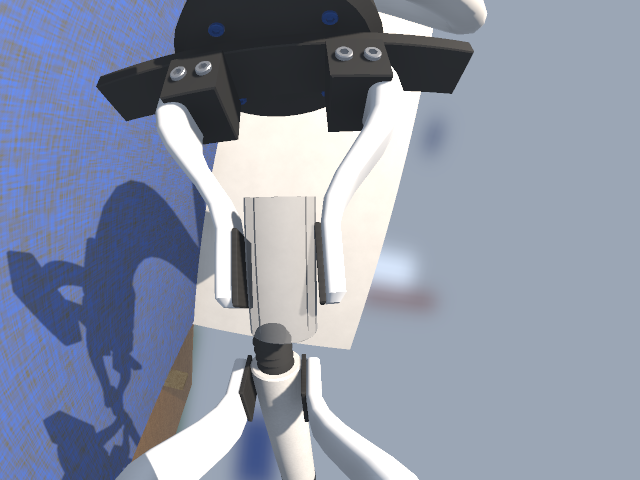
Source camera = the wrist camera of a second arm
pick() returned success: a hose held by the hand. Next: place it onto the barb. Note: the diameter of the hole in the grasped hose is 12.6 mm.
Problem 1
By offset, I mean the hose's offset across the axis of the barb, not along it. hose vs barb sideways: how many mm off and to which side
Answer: 3.8 mm, right
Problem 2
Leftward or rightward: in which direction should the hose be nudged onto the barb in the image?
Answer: Leftward
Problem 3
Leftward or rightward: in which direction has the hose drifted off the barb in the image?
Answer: Rightward
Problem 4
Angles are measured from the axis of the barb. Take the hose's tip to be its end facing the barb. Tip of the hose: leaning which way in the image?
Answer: Left
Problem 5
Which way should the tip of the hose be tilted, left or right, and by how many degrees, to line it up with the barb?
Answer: Right, 4 degrees
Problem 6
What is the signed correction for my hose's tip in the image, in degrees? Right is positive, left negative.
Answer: 4°
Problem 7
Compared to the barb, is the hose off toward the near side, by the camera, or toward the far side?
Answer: Toward the near side, 11.2 mm.
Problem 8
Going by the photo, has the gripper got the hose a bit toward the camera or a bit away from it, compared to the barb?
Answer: A bit toward the camera, 11.2 mm.
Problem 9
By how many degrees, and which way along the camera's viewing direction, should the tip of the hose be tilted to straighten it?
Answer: 11° away from the camera
